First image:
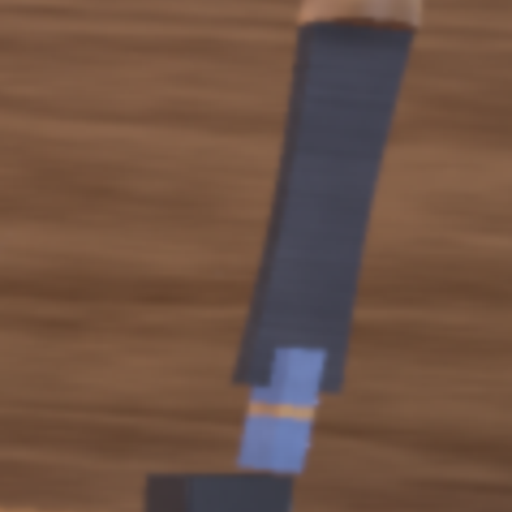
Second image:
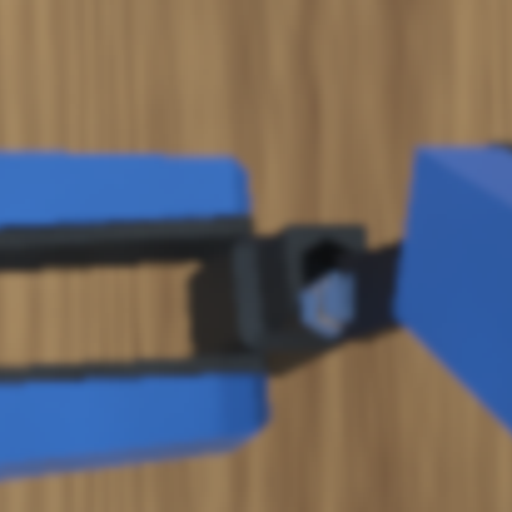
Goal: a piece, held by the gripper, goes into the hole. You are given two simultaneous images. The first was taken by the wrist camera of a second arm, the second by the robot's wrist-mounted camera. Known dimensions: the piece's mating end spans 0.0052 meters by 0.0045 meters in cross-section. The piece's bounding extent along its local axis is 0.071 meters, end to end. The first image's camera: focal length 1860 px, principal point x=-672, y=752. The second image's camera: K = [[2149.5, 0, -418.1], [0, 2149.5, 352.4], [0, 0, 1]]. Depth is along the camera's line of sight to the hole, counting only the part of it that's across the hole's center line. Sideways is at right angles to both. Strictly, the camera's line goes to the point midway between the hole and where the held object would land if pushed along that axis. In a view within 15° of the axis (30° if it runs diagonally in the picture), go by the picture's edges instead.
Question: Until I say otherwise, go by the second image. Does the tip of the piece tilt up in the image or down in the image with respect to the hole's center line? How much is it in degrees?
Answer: Up, 4°
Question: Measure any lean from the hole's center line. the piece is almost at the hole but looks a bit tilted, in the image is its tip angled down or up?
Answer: its tip is angled up.
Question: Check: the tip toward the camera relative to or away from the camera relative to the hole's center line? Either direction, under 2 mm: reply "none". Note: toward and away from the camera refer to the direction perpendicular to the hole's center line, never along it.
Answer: Toward
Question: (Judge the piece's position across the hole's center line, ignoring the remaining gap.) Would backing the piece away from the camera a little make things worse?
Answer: No
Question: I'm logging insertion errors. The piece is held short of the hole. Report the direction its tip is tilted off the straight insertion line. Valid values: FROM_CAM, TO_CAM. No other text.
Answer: FROM_CAM
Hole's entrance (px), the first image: x=218, y=474
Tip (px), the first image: x=269, y=469
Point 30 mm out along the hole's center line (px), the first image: x=246, y=78
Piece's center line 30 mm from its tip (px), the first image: x=348, y=70
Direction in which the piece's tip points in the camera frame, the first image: [-0.10, 0.97, 0.20]
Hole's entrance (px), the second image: x=329, y=268
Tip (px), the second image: x=326, y=307
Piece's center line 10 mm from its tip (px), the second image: x=369, y=294
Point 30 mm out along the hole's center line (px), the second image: x=483, y=176
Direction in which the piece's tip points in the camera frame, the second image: [-0.02, 0.09, 1.00]
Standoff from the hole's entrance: 0.4 mm
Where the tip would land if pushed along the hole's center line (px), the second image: x=324, y=308
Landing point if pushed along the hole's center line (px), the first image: x=269, y=474
